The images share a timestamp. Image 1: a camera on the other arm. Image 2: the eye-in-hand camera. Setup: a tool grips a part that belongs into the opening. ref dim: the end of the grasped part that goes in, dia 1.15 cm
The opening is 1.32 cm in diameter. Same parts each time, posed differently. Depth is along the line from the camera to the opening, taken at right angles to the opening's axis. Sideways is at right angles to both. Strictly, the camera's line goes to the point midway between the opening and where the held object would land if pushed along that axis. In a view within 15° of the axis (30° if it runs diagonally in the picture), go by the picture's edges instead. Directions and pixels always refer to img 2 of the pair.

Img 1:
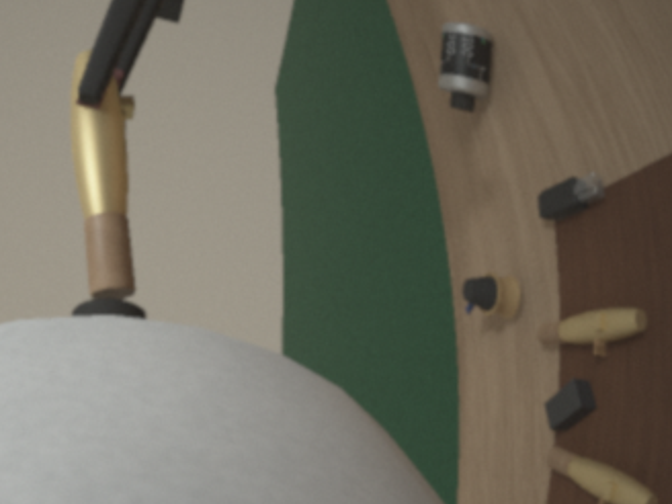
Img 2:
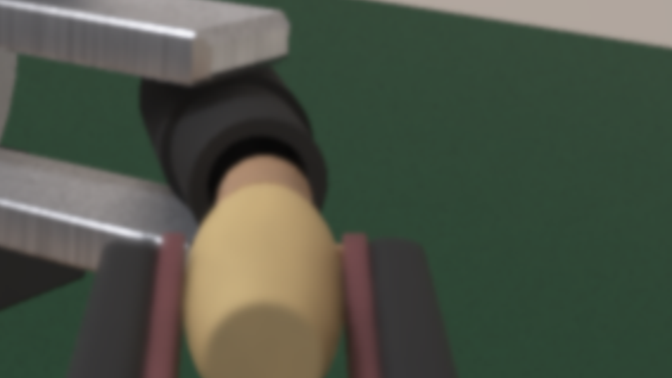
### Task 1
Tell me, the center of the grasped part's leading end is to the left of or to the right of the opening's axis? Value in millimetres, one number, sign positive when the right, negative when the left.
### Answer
-0.4
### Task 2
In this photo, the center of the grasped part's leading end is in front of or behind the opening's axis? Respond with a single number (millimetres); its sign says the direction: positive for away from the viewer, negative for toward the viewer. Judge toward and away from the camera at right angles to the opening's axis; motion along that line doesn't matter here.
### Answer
0.6
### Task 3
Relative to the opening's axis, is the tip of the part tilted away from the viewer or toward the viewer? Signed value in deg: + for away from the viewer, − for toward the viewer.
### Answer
11
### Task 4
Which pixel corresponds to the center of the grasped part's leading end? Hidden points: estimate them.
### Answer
(264, 202)

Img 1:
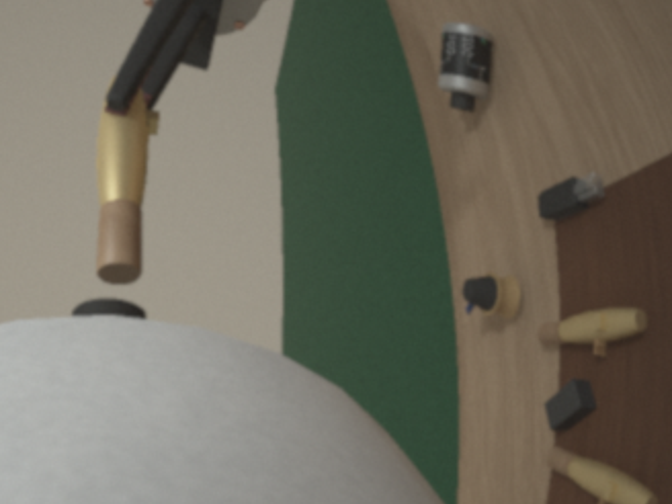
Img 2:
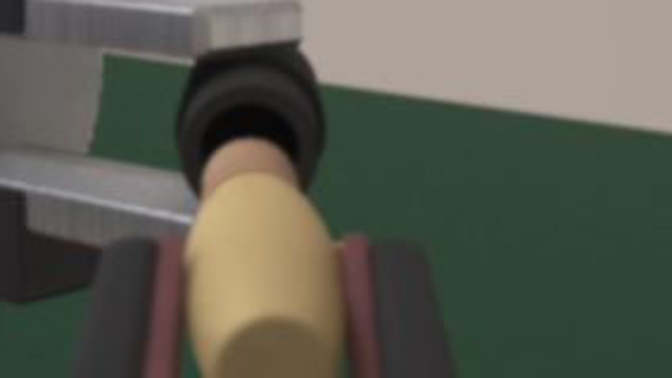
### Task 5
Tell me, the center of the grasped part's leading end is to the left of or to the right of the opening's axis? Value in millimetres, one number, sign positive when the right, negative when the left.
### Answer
0.1
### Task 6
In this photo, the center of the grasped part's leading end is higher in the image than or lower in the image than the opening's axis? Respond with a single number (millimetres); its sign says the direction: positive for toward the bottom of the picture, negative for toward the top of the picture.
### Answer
2.0
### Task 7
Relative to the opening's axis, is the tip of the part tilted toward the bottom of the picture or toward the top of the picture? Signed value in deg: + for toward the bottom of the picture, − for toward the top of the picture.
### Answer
0
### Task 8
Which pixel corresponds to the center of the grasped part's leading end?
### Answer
(249, 184)

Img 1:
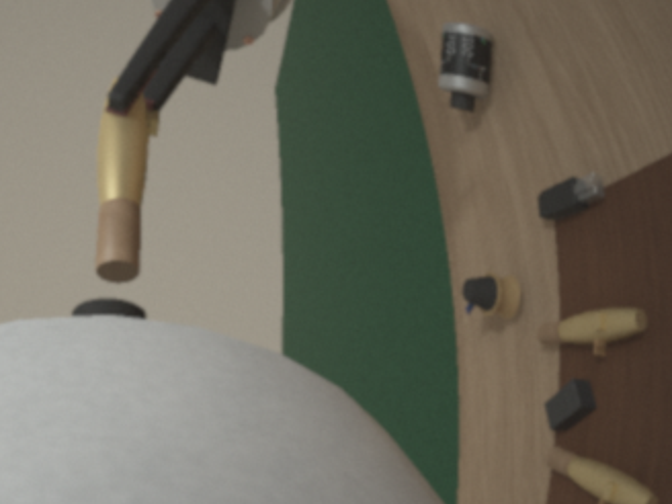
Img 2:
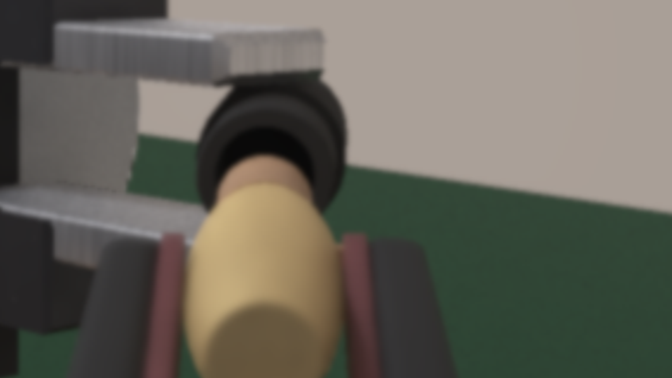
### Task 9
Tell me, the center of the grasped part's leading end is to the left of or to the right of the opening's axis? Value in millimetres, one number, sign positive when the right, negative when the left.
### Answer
0.6
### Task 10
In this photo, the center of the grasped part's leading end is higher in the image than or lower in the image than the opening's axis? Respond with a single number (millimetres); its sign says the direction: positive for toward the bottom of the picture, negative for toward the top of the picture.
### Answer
1.7
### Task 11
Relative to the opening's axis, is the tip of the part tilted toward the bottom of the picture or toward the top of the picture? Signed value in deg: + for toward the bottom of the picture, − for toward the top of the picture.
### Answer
-1
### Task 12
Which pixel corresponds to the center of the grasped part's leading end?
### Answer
(264, 202)

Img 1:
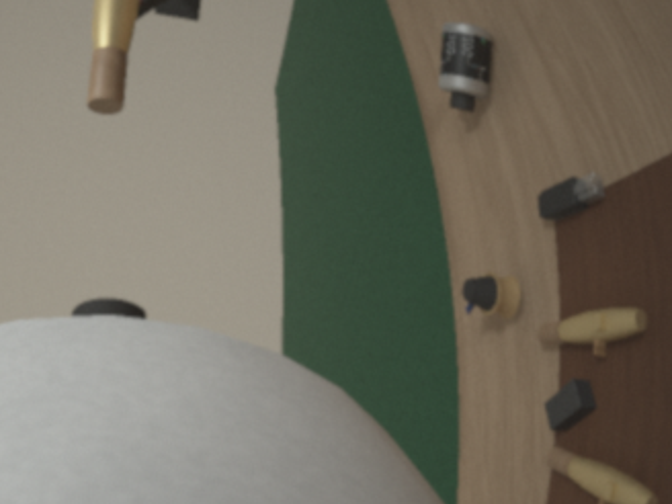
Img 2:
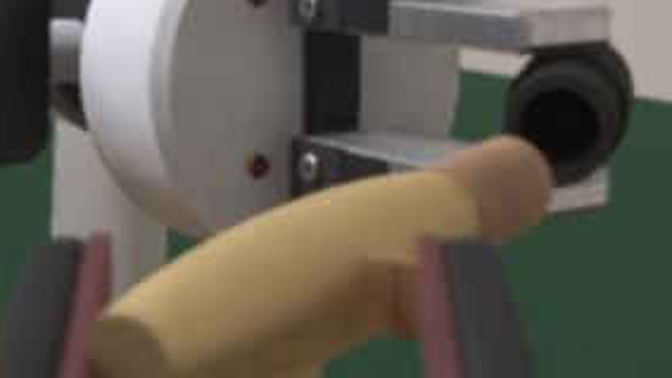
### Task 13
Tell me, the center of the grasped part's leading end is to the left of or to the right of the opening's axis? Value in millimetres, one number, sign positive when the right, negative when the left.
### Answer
-0.7
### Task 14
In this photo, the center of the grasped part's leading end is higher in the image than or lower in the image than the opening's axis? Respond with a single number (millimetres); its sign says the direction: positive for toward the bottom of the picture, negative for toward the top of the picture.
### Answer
-3.9
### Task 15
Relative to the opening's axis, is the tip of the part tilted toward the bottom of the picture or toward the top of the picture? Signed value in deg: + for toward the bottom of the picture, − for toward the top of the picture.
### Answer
-2
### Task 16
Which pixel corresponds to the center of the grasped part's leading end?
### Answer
(510, 183)

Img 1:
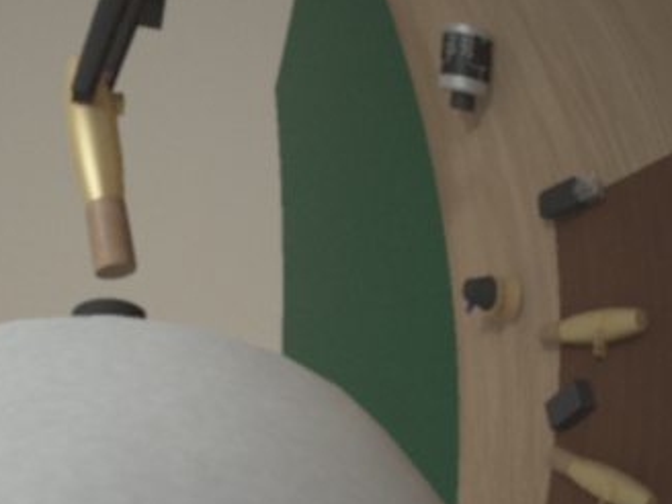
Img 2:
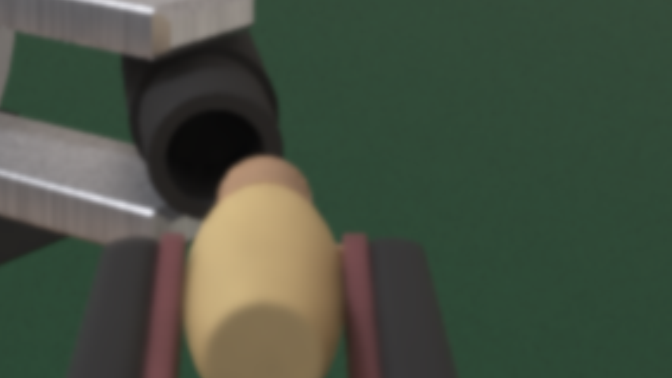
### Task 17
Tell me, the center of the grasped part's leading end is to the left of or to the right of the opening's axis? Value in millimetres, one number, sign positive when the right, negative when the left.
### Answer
4.2
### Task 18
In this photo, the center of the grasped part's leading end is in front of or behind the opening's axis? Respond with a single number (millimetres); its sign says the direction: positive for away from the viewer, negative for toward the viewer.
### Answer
2.6
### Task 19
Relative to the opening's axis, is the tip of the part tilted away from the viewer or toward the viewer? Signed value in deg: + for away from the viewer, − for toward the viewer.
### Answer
12
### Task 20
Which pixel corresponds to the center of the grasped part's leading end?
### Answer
(264, 202)

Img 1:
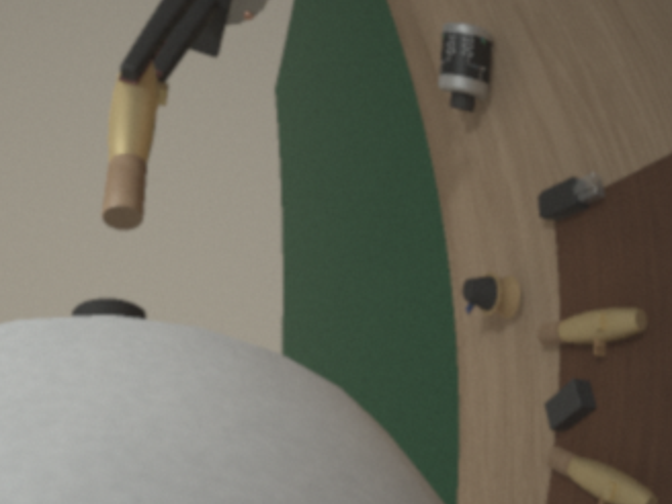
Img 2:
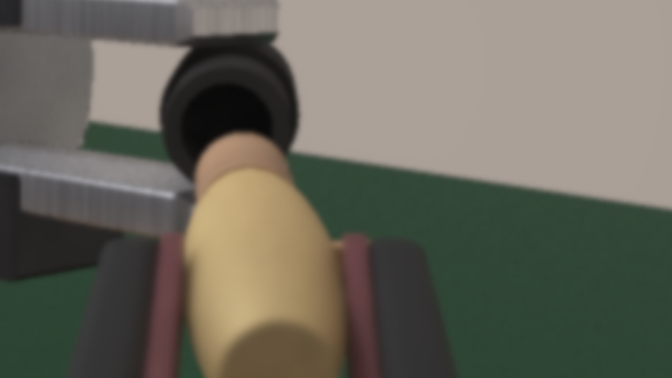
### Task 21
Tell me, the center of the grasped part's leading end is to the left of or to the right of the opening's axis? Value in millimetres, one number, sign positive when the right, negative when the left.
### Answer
2.6
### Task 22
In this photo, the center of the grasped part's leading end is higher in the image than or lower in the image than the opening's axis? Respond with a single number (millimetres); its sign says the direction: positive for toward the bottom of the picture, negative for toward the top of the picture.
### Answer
2.6
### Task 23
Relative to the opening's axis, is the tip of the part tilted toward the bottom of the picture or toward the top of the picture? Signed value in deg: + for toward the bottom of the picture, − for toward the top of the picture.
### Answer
-3
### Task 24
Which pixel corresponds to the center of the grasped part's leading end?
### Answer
(242, 179)
